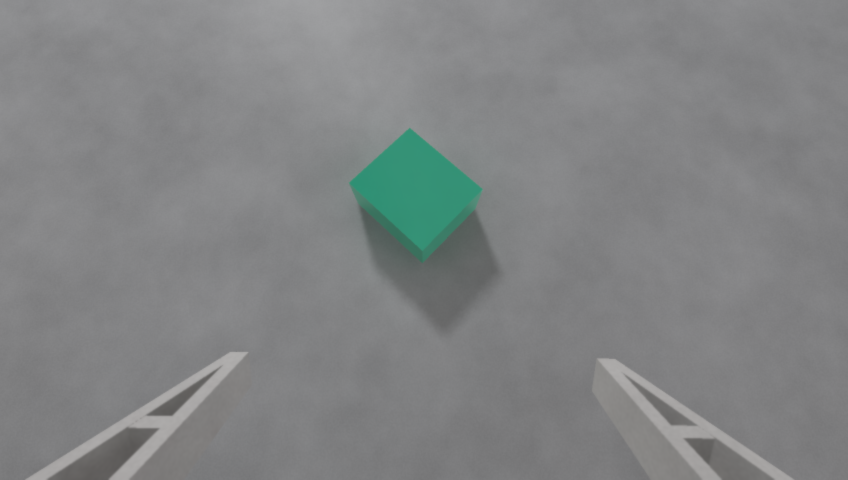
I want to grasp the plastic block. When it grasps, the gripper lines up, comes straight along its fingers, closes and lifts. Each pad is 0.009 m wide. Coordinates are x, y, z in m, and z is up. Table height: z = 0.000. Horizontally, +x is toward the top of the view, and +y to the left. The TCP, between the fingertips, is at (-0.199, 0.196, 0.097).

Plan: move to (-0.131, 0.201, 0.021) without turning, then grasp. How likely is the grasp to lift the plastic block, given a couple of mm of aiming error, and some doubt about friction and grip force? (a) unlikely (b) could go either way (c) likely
a

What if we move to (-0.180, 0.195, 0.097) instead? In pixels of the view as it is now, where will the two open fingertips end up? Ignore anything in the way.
(267, 291) and (591, 297)

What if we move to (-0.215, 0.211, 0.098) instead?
(176, 440) and (544, 447)
